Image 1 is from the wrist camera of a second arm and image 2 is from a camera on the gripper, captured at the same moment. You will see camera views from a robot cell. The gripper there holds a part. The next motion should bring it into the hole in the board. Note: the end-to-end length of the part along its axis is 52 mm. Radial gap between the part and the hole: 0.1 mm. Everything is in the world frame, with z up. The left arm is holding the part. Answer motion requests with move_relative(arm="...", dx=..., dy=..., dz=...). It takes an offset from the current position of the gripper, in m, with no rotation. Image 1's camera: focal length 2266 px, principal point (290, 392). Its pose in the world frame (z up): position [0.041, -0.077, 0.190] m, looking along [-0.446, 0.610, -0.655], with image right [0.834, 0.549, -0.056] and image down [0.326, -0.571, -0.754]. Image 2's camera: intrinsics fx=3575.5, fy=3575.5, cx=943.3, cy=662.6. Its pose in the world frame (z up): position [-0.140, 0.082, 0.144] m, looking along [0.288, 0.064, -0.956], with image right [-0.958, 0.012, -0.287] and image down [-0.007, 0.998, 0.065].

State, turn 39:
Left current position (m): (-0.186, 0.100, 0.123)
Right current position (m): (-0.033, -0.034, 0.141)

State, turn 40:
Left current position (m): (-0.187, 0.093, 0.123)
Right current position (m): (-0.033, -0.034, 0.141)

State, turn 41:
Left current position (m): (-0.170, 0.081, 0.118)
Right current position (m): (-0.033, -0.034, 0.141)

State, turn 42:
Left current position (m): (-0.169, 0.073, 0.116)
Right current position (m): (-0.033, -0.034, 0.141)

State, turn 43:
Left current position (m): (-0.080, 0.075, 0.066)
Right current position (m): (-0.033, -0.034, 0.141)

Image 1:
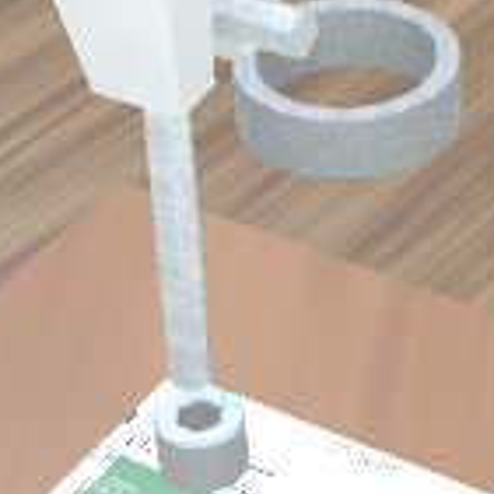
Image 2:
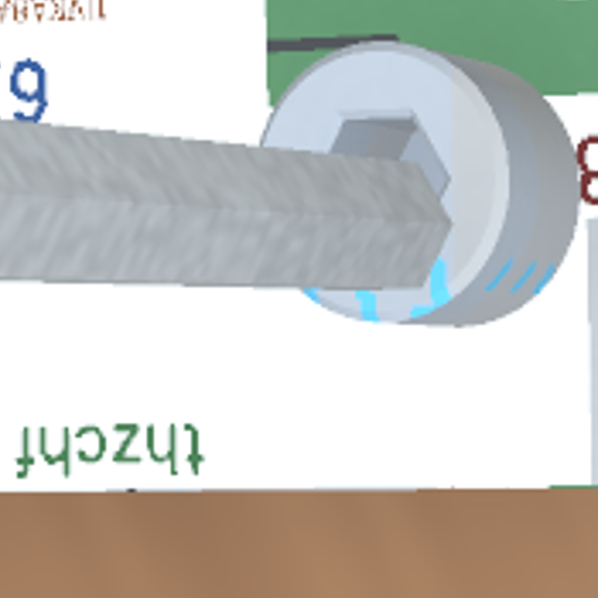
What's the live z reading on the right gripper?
0.141 m

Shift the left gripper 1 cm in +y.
move_relative(arm="left", dx=0.000, dy=0.010, dz=0.000)
